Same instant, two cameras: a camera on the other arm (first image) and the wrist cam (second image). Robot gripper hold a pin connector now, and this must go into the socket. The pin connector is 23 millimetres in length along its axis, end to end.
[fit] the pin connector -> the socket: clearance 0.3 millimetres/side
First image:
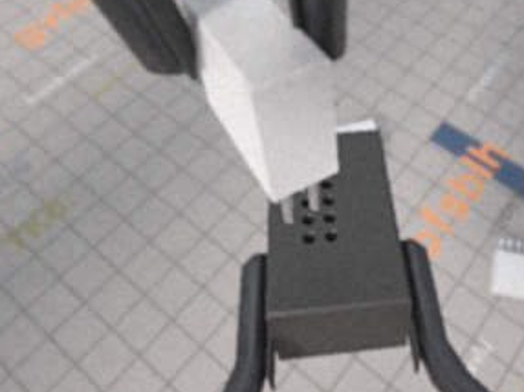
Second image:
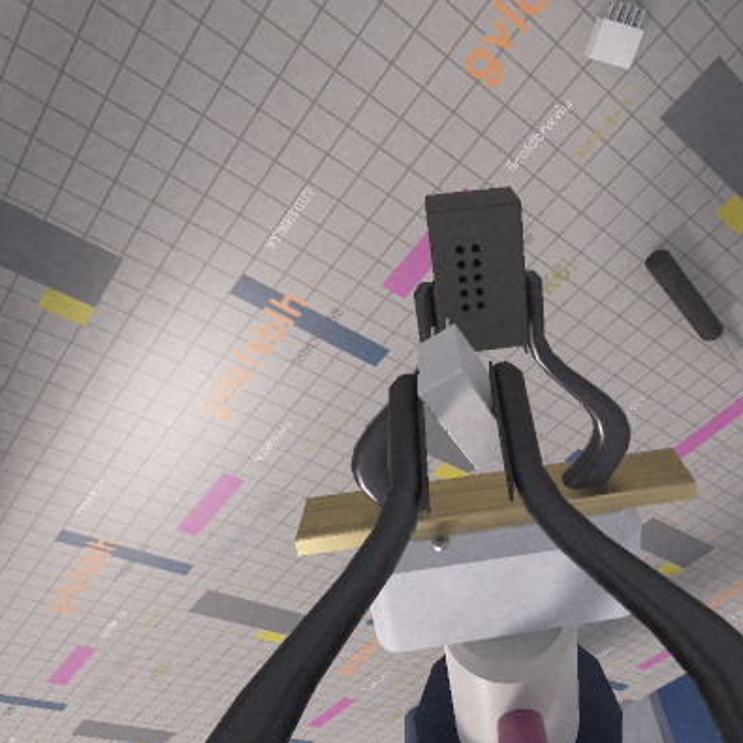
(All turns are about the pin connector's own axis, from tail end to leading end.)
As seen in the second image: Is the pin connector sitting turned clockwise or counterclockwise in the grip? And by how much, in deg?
counterclockwise, 26°

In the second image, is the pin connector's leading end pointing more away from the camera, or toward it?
away

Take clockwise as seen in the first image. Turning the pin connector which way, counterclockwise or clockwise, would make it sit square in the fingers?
clockwise

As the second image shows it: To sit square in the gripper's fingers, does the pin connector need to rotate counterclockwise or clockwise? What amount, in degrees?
clockwise, 26°

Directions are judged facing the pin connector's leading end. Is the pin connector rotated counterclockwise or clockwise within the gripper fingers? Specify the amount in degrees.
clockwise, 26°
